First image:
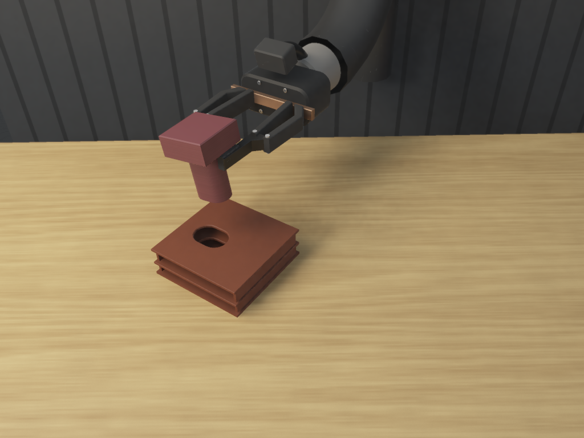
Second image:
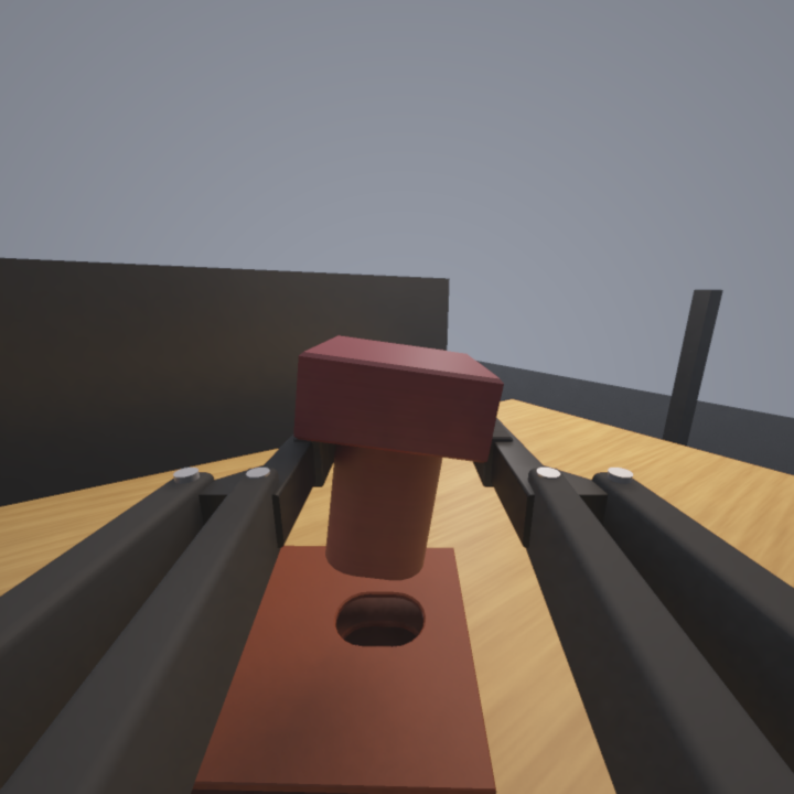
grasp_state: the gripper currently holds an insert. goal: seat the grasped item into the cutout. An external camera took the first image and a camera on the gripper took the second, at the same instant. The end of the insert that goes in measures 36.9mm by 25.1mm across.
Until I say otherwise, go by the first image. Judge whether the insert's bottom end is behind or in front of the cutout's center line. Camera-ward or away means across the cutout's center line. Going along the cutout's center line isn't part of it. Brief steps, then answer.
The first image: tip at (215, 194), cutout at (211, 235)
The second image: tip at (375, 553), cutout at (379, 616)
Let g be the gap along the axis, d the offset away from the first image's camera, and s the offset to the right in the first image
s ≈ 10.1 mm
In the first image it looks 40.2 mm out along the axis: 0.75 g + 0.66 d - 0.01 s = 40.2
In the second image it looks 20.4 mm out along the axis: 0.69 g - 0.55 d - 0.46 s = 20.4
Solving: g = 44.6 mm, d = 10.4 mm
Answer: behind
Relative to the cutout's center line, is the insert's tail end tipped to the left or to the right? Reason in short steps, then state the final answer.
Tip at (215, 194)
50 mm back along its center line: (203, 151)
If it were straight, that would be at (209, 152)
The difference has a component of 5.5 px to the left
At about 1.07 px/mm, that's 5.5 / 1.07 = 5.1 mm
Its tail end leans asin(5.1 / 50) = 6° that way, so its tip points to the right
Answer: left
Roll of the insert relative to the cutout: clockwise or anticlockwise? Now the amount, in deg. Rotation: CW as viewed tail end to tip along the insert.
anticlockwise, 1°
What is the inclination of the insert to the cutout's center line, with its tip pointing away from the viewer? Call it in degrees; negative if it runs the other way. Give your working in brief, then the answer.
Tip at (215, 194)
50 mm back along its center line: (203, 151)
If it were straight, that would be at (209, 152)
The difference has a component of 2.6 px away from the viewer
At about 0.58 px/mm, that's 2.6 / 0.58 = 4.5 mm
Its tail end leans asin(4.5 / 50) = 5° that way, so its tip points toward the viewer
Answer: -5
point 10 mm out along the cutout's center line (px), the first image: (209, 228)
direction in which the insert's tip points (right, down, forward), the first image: [0.14, 0.80, 0.58]
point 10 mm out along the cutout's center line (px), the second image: (379, 598)
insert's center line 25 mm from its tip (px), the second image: (383, 494)
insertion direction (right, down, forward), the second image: [0.00, 0.96, 0.28]
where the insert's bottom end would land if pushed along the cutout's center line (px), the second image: (377, 646)
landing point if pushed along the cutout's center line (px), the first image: (219, 228)
